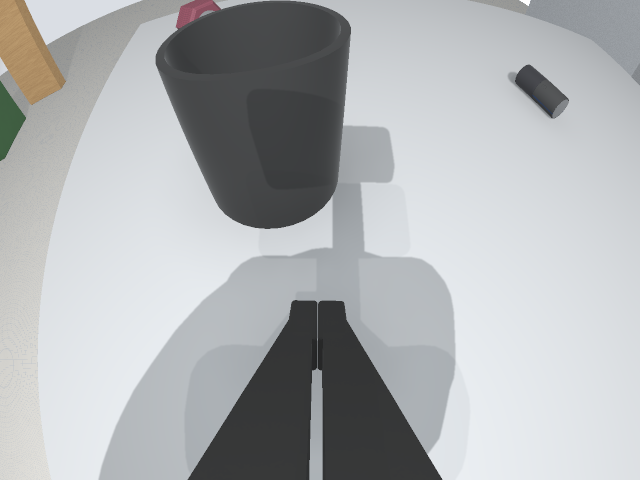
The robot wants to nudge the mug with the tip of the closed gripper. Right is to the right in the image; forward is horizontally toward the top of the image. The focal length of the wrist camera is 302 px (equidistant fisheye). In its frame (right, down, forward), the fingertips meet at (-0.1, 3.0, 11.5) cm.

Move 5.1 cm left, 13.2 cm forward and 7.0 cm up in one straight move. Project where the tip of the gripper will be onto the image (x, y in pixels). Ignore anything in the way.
(218, 2)

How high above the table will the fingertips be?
8.1 cm

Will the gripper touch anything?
Yes.
